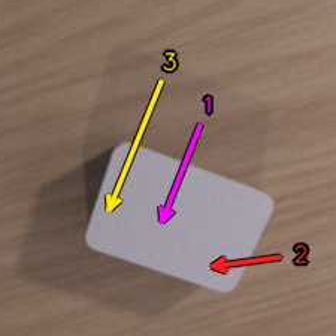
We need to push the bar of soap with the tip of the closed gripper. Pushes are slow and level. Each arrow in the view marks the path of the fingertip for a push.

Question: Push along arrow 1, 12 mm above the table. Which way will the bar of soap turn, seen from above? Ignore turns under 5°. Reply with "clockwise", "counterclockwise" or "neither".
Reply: counterclockwise
